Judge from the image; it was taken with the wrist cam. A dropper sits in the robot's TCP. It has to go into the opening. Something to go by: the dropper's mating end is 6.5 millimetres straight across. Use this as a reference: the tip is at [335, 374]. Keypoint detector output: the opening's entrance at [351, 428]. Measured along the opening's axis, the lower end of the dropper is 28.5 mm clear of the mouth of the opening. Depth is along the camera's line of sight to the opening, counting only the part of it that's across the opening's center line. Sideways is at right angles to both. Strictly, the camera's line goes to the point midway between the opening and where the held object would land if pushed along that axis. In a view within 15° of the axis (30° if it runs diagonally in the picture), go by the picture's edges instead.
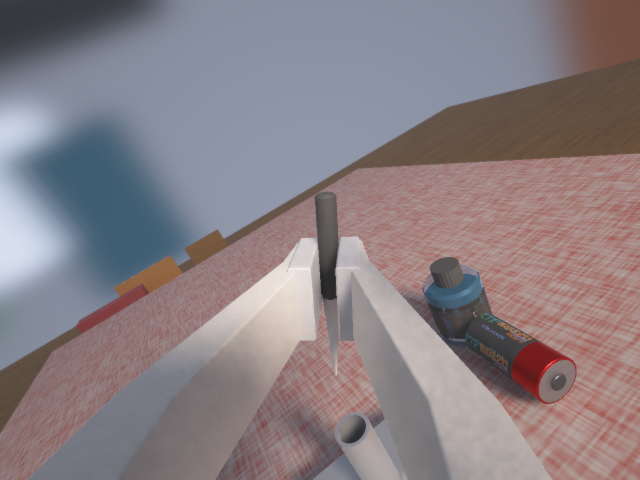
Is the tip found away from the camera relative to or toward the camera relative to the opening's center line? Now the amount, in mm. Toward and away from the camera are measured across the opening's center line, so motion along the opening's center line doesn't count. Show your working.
Tip at [335, 374], opening at [351, 428]
Gap along the axis ≈ 28.5 mm
Pushed straight in, it lands at [362, 420]
Its miss has a component of 0.7 px away from the camera
Scale that way ≈ 1.93 px/mm
Offset = 0.7 / 1.93 = 0.4 mm
=> away, 0.4 mm
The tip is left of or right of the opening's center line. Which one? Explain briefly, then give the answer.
Tip at [335, 374], opening at [351, 428]
Gap along the axis ≈ 28.5 mm
Pushed straight in, it lands at [362, 420]
Its miss has a component of 13.5 px right
Scale that way ≈ 2.36 px/mm
Offset = 13.5 / 2.36 = 5.7 mm
=> right
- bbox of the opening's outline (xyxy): [338, 415, 365, 443]
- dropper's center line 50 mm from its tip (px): [329, 260]
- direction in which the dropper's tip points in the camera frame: [0.06, 0.94, 0.34]
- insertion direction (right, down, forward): [0.42, 0.84, 0.35]
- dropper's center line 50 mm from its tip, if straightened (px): [278, 275]
